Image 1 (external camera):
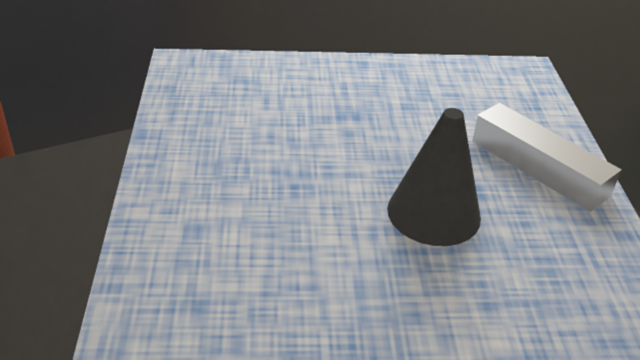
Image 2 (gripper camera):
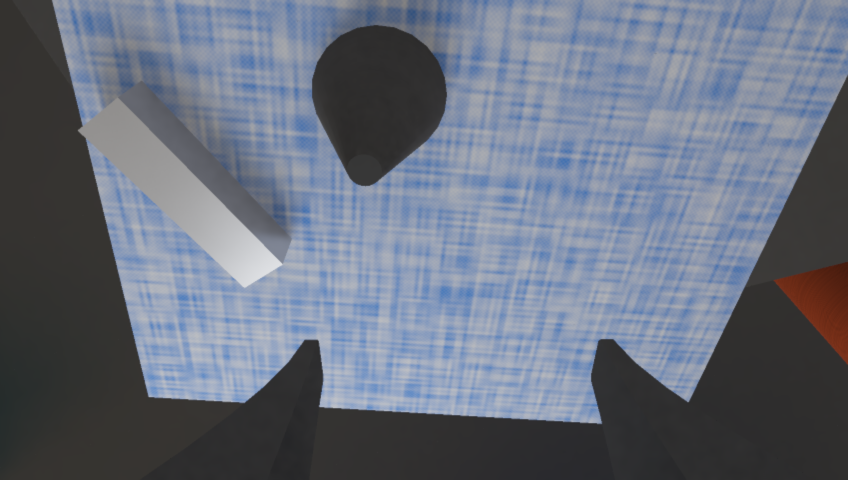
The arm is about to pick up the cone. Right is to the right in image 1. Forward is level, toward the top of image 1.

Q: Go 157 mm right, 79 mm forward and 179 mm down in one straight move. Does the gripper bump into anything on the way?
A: No.
